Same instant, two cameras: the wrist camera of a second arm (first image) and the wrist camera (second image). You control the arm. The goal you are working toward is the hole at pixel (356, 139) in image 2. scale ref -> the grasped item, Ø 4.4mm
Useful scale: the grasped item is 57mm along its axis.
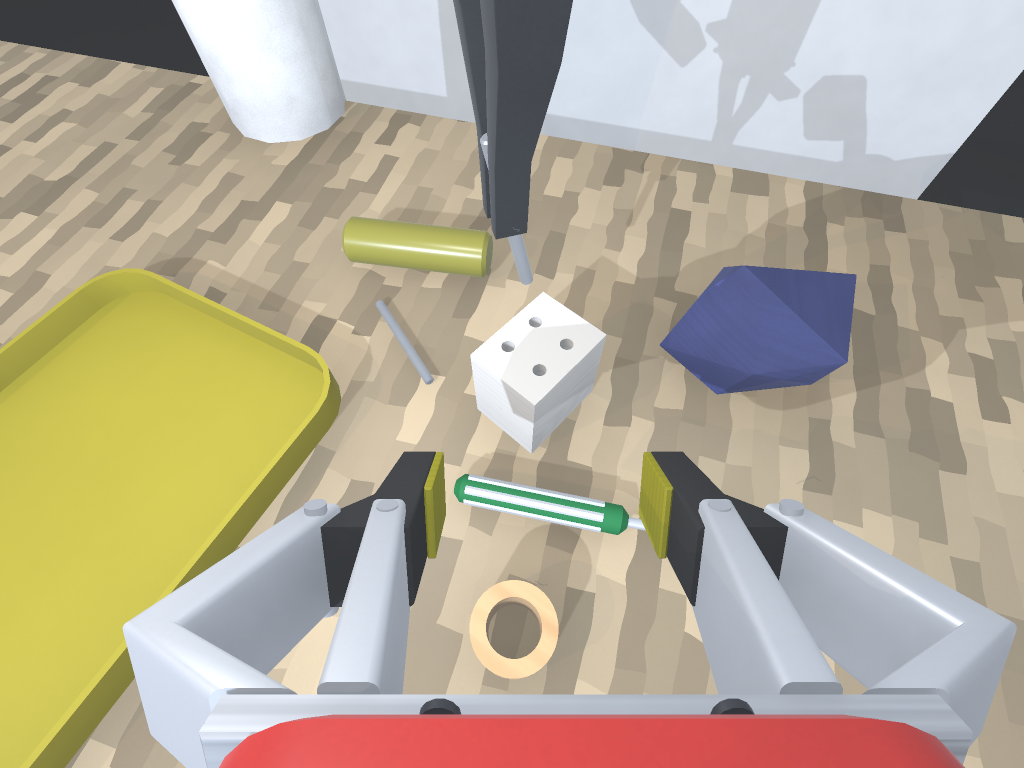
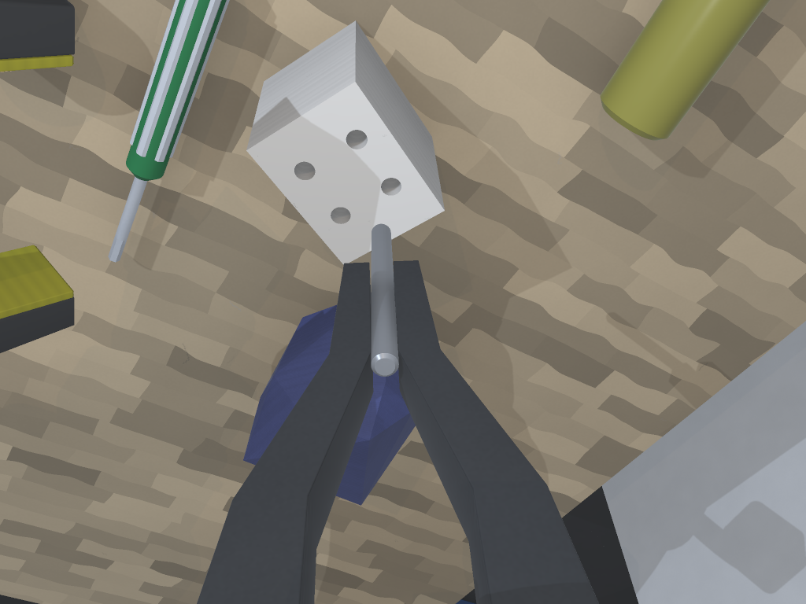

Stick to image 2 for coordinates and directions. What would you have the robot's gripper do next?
Swing the grasped item's tail end 11.6° farther from the camera, pivoting on its tip. Move the grasped item 5 mm left and 9 mm closer to the camera. Then guide it straight in.
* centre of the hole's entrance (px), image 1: (508, 346)
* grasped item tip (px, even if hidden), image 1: (527, 280)
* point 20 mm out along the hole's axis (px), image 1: (507, 313)
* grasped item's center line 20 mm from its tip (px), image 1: (516, 240)
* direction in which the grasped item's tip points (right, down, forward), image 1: [0.20, 0.45, 0.87]
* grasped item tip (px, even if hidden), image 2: (381, 232)
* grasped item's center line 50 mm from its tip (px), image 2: (384, 344)
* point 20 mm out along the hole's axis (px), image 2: (356, 179)
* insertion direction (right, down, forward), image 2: [-0.05, -0.63, 0.78]
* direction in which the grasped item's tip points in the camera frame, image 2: [-0.04, -0.46, 0.89]
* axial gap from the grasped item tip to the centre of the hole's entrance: 29 mm
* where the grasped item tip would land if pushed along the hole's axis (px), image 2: (378, 169)
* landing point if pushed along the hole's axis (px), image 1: (525, 331)
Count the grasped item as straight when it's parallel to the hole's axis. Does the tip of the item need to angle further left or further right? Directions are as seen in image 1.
Further left
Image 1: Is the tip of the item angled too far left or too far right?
Too far right
